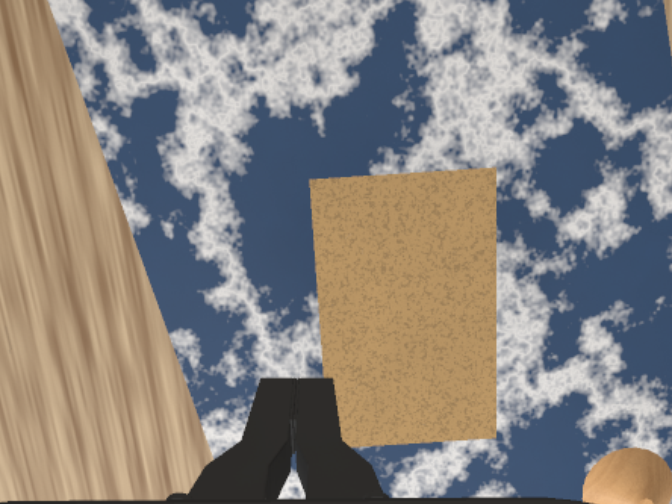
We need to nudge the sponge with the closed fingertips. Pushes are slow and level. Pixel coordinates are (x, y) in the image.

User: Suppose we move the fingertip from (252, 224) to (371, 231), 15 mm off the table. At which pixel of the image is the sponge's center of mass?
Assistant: (403, 310)

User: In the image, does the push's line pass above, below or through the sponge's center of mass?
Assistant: Above it

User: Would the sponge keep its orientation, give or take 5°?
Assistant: No
